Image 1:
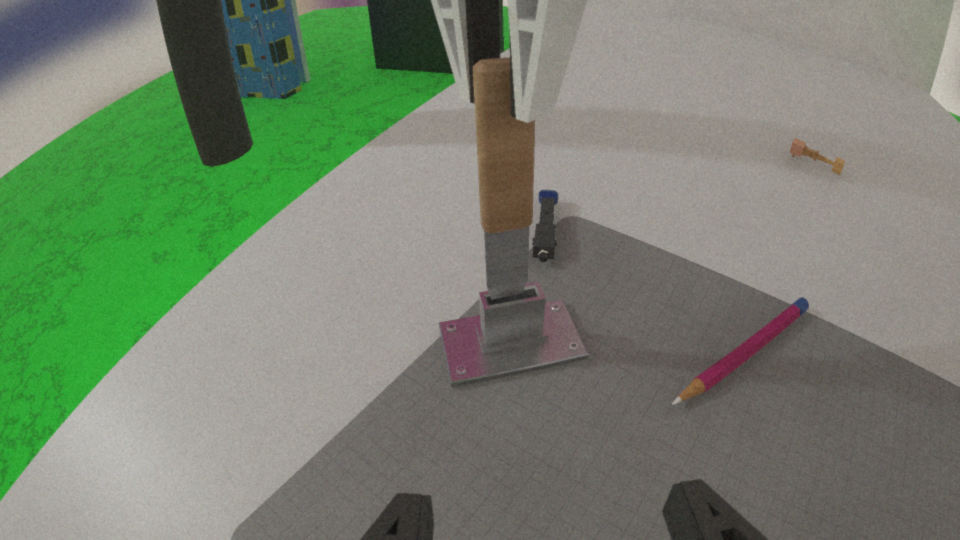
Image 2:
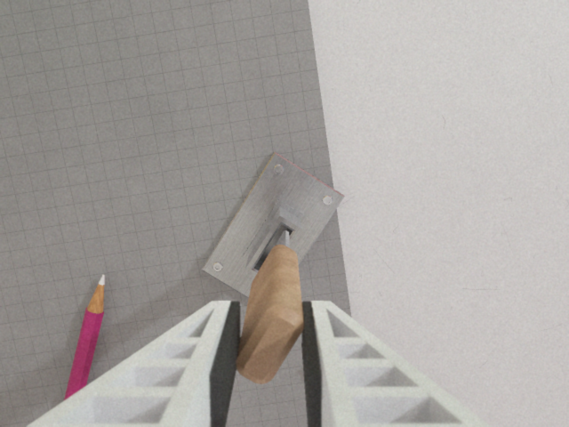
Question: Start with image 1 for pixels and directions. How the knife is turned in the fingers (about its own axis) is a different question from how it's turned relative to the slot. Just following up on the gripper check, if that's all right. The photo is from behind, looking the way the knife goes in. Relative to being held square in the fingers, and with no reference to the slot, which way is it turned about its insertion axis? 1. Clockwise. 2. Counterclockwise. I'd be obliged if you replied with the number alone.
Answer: 1
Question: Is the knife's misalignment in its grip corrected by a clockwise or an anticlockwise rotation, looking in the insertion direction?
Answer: Anticlockwise
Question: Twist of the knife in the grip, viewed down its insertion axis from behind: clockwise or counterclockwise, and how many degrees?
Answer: Clockwise 30°
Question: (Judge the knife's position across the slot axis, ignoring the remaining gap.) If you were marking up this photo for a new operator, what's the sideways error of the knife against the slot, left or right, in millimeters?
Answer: Left, 2.1 mm
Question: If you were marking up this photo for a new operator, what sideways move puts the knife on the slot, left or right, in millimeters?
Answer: Right, 2.1 mm
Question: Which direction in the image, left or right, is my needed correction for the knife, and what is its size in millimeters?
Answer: Right, 2.1 mm
